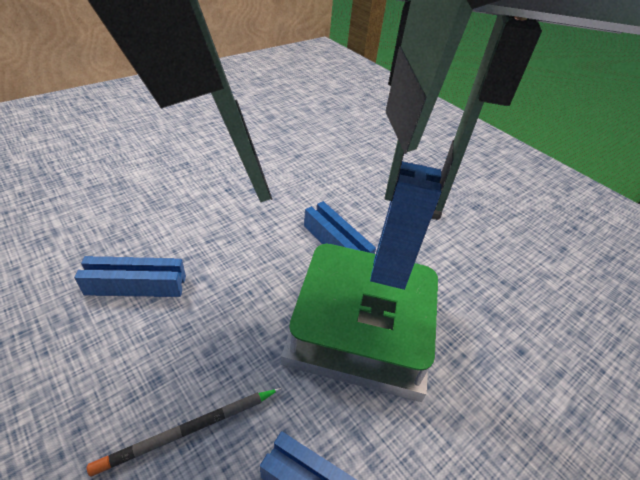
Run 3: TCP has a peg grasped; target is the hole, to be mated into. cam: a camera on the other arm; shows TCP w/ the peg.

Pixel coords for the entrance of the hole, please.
(377,310)

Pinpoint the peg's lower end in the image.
(388,273)

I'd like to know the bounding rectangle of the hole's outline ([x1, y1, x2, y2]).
[358, 293, 396, 329]

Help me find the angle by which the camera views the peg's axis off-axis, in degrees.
46

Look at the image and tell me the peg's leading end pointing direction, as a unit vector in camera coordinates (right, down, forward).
[-0.11, 0.73, 0.67]

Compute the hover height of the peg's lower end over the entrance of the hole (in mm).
44

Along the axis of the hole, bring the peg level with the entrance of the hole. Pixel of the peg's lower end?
(378,308)

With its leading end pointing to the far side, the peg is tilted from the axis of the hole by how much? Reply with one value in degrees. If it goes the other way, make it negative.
-3

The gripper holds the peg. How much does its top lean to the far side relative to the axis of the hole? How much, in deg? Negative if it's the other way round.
3

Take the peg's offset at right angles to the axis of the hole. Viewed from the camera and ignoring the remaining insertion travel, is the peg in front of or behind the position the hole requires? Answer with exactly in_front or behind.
behind

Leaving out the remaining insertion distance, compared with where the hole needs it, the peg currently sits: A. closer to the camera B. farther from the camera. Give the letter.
B

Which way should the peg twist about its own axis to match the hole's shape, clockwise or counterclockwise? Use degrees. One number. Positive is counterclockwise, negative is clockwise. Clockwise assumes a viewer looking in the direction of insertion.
0

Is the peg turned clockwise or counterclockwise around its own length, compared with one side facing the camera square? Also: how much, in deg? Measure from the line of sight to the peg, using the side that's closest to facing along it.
7° counterclockwise
